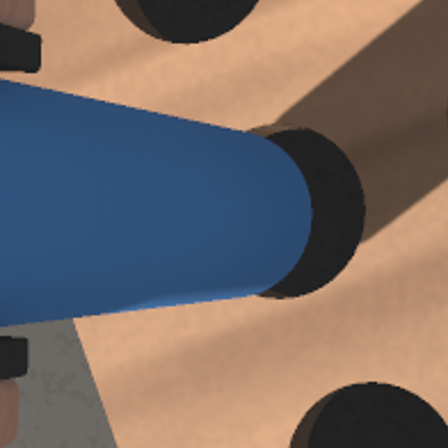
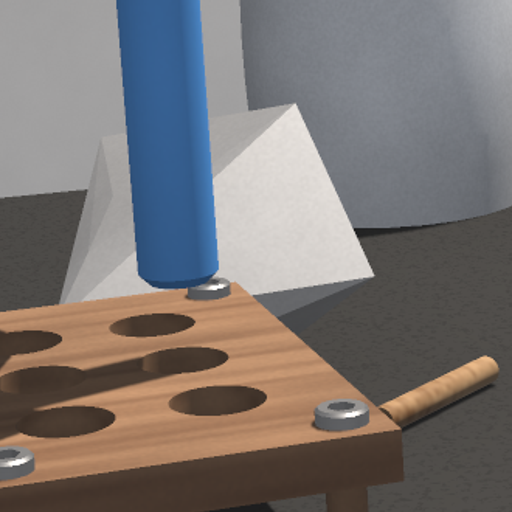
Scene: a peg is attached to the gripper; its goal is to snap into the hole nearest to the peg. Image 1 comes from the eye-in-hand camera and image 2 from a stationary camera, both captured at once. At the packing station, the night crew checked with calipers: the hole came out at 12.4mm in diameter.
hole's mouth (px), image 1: (279, 211)
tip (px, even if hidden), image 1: (235, 214)
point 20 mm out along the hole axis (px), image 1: (200, 206)
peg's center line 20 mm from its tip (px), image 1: (140, 210)
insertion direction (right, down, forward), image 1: [0.23, -0.01, 0.97]
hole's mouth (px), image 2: (182, 360)
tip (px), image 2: (179, 281)
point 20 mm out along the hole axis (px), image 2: (171, 214)
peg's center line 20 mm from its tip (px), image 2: (168, 133)
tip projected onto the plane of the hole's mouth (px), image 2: (185, 359)
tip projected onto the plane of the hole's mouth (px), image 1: (275, 216)
